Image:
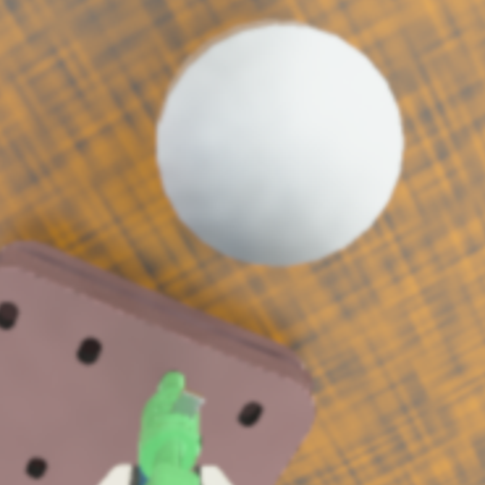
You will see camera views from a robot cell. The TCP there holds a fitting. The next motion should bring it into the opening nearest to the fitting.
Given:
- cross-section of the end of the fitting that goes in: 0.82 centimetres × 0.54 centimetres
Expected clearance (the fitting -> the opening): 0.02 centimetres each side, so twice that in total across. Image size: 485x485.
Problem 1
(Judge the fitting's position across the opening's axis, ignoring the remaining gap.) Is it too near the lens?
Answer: Yes
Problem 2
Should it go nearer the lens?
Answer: No
